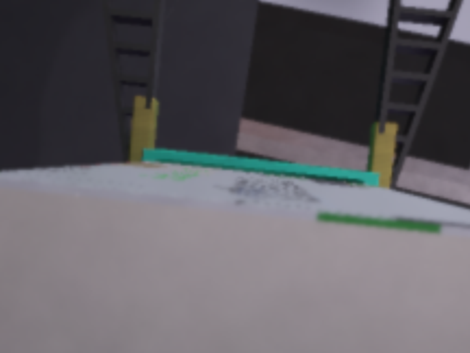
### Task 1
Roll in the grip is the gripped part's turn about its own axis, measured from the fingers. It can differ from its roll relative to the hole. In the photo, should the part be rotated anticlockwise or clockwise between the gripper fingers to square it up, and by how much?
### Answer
It should be rotated 9° anticlockwise between the fingers.
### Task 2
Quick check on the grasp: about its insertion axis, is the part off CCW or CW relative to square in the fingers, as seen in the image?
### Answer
CW
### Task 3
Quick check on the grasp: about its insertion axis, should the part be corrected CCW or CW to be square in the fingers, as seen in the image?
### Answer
CCW
